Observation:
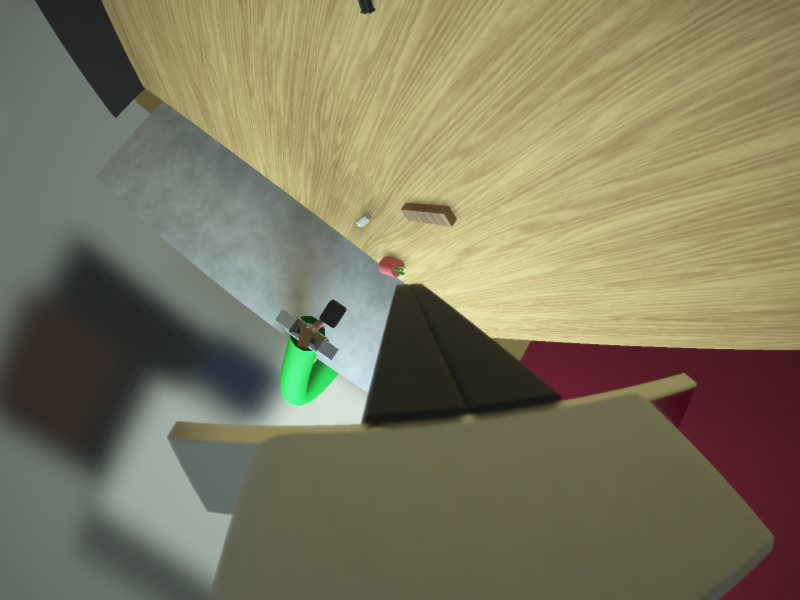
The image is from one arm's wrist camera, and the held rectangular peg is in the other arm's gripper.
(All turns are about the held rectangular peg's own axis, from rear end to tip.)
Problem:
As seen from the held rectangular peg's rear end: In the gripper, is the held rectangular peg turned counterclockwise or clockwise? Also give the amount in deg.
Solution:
Clockwise, 23°
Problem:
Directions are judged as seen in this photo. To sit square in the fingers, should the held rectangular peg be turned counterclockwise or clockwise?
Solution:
Clockwise
